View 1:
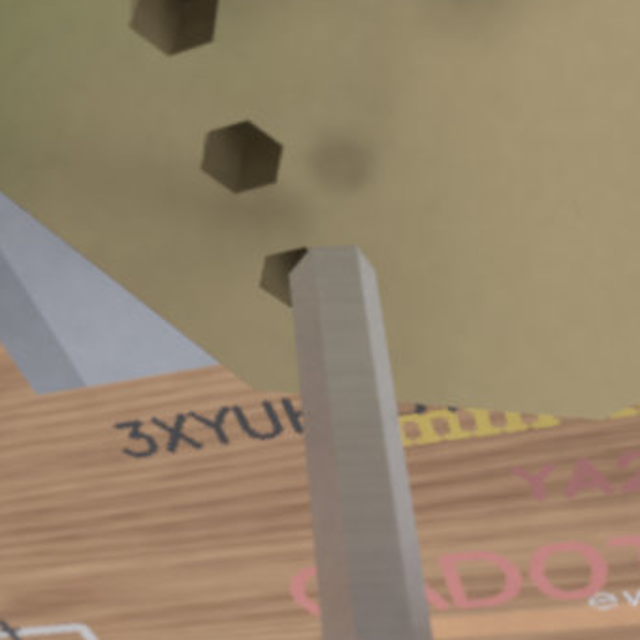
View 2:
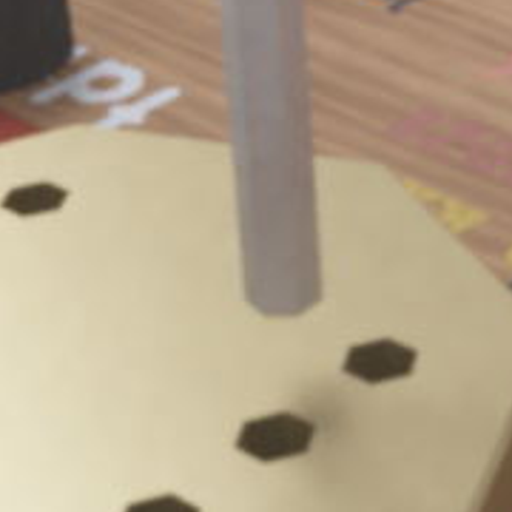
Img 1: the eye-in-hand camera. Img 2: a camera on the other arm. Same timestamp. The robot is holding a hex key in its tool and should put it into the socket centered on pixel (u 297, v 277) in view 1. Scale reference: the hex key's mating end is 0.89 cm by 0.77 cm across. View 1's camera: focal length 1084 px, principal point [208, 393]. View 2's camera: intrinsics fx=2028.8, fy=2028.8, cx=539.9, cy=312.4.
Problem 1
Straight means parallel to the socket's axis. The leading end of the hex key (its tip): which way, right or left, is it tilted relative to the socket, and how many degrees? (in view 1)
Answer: Left, 8°

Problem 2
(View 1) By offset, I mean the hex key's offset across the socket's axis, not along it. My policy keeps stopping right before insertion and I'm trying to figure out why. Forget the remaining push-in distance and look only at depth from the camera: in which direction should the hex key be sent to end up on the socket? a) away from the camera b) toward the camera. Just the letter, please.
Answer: a

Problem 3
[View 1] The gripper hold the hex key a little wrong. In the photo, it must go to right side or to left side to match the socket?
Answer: Left side

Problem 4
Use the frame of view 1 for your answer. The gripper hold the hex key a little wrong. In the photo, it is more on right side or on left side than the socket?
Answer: Right side

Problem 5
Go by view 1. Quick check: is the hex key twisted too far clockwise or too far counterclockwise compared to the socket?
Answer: clockwise

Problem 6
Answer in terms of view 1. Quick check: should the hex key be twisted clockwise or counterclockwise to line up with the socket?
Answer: counterclockwise

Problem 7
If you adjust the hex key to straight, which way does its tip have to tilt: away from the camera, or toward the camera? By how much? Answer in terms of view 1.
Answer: Away from the camera, 4 degrees

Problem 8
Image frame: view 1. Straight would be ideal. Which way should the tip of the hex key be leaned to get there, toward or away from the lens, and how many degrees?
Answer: Away from the lens, 4°

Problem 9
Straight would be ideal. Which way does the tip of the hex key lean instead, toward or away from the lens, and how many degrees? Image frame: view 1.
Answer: Toward the lens, 4°
